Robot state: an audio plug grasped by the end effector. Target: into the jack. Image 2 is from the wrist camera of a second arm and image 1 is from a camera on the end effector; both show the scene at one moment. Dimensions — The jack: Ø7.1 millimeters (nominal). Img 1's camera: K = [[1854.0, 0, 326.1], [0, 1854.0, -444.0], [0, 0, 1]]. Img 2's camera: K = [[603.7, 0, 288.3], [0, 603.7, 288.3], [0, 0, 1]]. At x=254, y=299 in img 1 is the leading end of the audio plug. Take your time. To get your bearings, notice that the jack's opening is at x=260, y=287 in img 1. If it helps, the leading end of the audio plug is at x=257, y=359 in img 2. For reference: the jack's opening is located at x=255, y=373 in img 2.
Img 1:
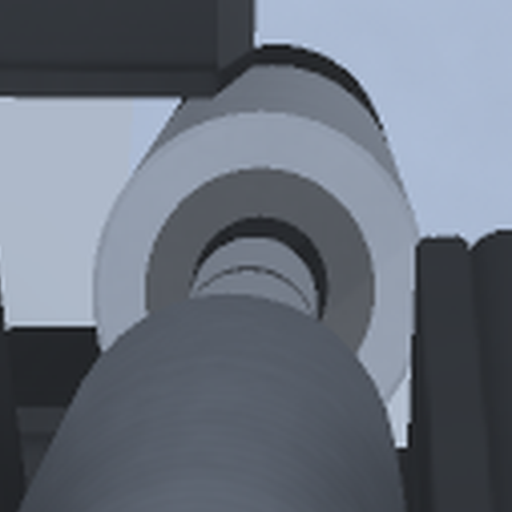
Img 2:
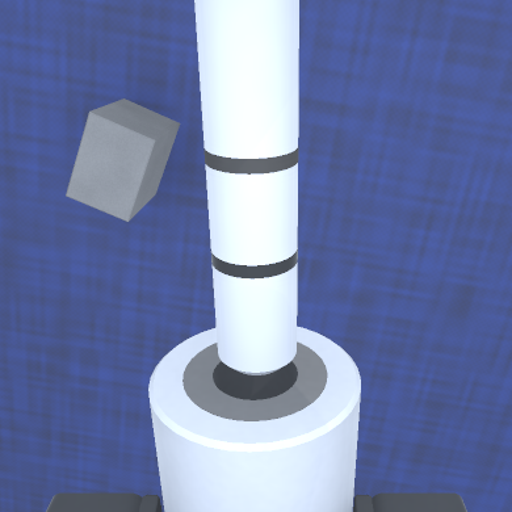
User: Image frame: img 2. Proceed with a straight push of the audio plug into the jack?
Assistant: Yes. It's lined up and straight, so push it straight in.

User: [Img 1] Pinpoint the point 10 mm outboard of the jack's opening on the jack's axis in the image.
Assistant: x=254, y=330

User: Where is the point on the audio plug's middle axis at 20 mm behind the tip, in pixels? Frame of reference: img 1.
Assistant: x=238, y=400

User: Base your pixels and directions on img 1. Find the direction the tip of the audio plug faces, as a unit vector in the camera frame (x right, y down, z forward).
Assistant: [-0.01, 0.19, 0.98]

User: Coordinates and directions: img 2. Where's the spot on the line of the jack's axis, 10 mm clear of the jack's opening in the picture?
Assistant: x=252, y=265

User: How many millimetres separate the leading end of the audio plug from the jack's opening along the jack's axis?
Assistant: 1.6 mm

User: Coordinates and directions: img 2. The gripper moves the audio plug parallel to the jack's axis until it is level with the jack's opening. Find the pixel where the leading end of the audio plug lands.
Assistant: x=258, y=375

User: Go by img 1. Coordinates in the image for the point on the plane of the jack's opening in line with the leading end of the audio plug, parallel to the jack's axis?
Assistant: x=255, y=292

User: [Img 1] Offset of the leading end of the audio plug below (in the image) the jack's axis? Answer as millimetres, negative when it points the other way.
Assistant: 0.2
